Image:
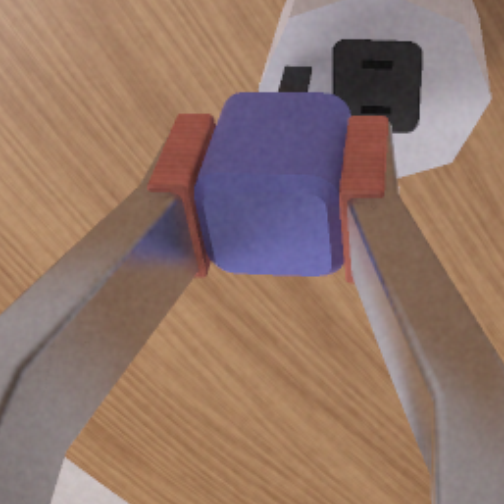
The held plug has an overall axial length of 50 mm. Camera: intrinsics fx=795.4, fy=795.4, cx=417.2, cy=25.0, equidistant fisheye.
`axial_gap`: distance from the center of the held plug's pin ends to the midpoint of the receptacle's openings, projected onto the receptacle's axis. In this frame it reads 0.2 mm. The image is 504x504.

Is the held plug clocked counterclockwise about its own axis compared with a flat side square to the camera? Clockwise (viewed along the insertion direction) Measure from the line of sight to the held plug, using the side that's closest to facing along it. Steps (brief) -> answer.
Across its leading end, its midline runs from (287, 91) to (313, 91)
Square to the camera, that would run from (287, 88) to (313, 94)
So it's rolled about 15° counterclockwise
=> Yes
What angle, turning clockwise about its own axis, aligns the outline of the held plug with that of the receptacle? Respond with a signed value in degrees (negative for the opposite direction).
3
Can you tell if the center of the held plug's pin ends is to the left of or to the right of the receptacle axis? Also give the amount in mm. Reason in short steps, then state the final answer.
Leading end at (300, 91), receptacle at (376, 87)
Gap along the axis ≈ 0.2 mm
Pushed straight in, it lands at (300, 90)
Its miss has a component of 74.7 px left
Scale that way ≈ 4.24 px/mm
Offset = 74.7 / 4.24 = 17.6 mm
=> Left, 17.6 mm
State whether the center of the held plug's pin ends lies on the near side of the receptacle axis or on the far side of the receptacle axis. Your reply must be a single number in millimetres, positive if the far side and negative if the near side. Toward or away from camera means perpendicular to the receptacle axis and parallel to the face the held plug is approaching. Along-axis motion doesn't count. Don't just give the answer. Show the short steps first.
Leading end at (300, 91), receptacle at (376, 87)
Gap along the axis ≈ 0.2 mm
Pushed straight in, it lands at (300, 90)
Its miss has a component of 13.7 px to the far side
Scale that way ≈ 3.54 px/mm
Offset = 13.7 / 3.54 = 3.9 mm
=> 3.9
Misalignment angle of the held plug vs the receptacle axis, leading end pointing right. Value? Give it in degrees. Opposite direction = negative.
0
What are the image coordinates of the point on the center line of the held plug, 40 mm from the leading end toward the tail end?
(275, 201)
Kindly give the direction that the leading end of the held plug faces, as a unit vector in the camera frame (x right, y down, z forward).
[0.00, -0.47, 0.88]
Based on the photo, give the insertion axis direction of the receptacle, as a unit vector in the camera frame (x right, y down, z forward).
[-0.01, -0.48, 0.88]
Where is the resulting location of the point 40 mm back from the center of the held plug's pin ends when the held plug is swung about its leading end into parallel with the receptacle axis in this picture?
(277, 202)
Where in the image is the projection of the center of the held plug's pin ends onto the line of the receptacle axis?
(376, 88)
